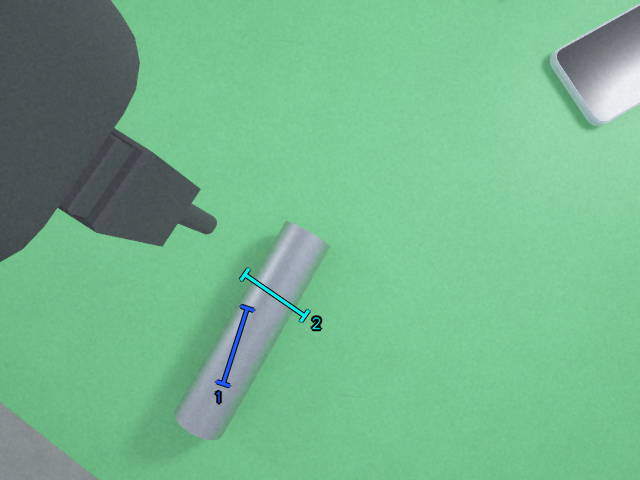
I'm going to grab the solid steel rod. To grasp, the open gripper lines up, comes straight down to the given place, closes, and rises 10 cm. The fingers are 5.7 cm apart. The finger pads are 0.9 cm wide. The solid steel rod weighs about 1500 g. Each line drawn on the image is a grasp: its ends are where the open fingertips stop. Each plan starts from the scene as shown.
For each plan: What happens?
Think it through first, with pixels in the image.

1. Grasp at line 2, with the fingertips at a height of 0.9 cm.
Open fingertips: (244, 274) and (304, 316)
Way in: clear.
The fingers overlap it by 3.1 cm from their tips.
Width at the pads: 3.9 cm
Once gripped, the pads press on it about 5° from head-on.
Weight: about 1500 g
Center of mass: (254, 325), 2.6 cm horizontally from the middle of where it's gripped
That's more twist than the pads can resist.
Answer: It swings in the fingers, since they grip too far from its center of mass.

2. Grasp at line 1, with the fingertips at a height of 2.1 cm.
Open fingertips: (223, 383) and (247, 308)
Way in: a finger hits the solid steel rod at (209, 398).
Answer: A finger hits the solid steel rod on the way in.
